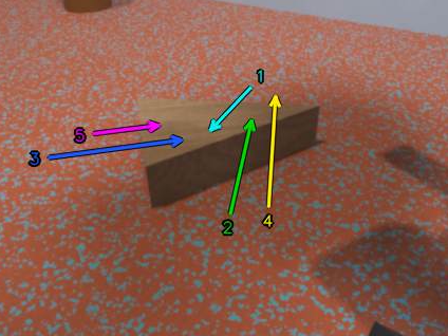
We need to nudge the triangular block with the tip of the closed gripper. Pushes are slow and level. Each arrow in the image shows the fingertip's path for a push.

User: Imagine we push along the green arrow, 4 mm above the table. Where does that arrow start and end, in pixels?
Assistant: From [230, 213] to [251, 120]

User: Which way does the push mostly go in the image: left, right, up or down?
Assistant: up

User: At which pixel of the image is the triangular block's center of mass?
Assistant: [204, 139]

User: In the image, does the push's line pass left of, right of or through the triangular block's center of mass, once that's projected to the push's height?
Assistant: Right of it

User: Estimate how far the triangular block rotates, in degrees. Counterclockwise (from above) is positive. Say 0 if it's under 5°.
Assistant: 37
